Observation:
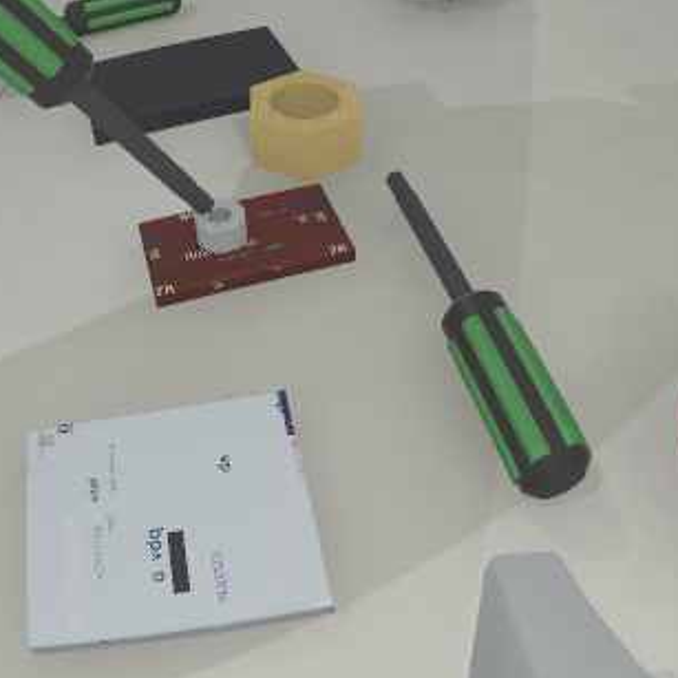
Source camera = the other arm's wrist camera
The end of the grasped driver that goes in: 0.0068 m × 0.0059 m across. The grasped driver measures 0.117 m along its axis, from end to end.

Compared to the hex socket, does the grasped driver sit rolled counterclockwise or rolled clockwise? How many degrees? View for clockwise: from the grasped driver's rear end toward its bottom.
Unclear from this view: somewhere between 40.0° clockwise and 5.0° clockwise. I'd look again from closer, or from another side.
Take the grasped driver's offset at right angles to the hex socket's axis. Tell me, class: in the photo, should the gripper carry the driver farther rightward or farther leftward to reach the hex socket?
It should carry it farther rightward.
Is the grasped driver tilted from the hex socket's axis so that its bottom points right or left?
Right
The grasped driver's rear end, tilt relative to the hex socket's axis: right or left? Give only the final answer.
Left
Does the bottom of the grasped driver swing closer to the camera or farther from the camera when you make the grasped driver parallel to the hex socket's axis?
Closer
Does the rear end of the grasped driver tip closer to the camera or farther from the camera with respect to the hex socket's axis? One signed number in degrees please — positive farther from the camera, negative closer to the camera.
-5.9
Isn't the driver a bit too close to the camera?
No
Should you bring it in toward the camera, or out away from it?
In toward the camera
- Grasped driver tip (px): (206, 206)
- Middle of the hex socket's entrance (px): (219, 213)
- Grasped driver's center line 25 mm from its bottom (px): (155, 160)
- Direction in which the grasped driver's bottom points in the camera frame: [0.50, 0.39, 0.77]
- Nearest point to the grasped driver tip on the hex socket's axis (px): (219, 209)
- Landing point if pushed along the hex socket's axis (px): (207, 210)
